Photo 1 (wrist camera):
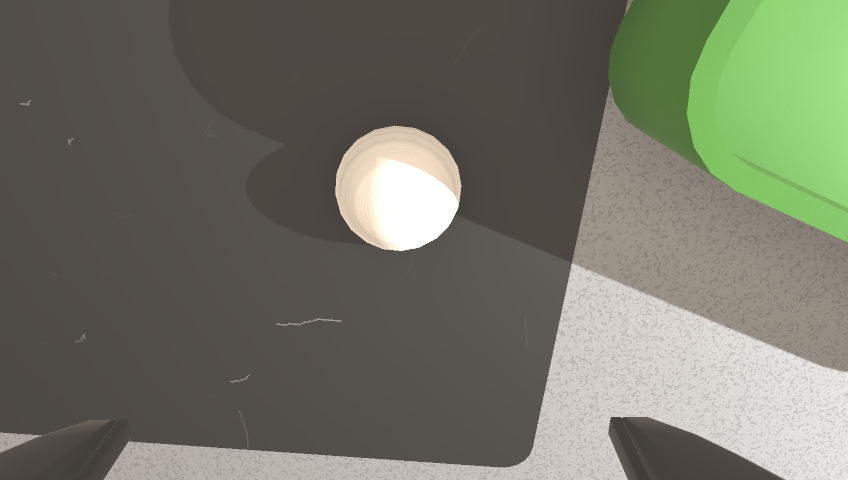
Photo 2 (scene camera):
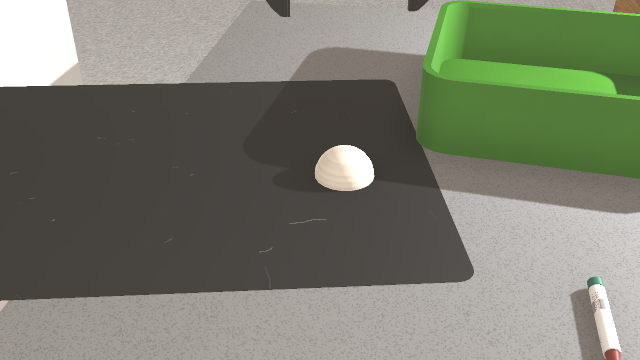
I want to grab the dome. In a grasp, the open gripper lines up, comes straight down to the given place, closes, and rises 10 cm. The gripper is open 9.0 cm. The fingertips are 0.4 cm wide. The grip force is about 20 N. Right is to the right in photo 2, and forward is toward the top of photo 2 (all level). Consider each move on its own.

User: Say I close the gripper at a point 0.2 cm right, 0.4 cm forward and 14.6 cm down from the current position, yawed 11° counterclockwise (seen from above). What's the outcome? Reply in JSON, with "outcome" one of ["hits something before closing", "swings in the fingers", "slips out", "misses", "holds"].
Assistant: {"outcome": "hits something before closing"}

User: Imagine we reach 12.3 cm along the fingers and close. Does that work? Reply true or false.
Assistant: false

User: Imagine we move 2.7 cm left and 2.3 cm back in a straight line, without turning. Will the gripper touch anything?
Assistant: No
